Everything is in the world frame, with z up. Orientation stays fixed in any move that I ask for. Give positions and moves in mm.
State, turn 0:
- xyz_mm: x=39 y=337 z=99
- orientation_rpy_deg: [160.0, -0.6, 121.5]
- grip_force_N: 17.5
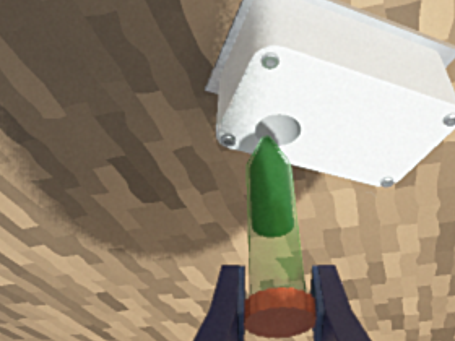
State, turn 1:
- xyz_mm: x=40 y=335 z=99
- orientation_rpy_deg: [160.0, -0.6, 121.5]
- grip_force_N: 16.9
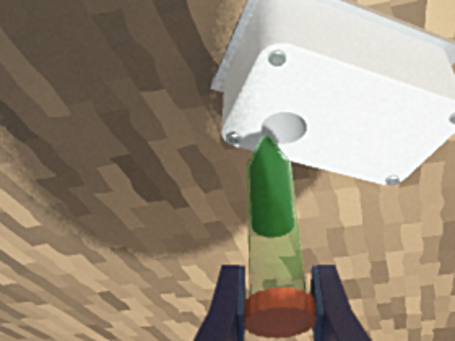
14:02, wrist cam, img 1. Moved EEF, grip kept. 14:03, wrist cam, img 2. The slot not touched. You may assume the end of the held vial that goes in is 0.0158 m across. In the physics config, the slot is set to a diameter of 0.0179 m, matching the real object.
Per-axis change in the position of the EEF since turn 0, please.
x=1 y=-2 z=0

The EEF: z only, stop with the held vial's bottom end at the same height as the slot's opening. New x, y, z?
x=40 y=335 z=94
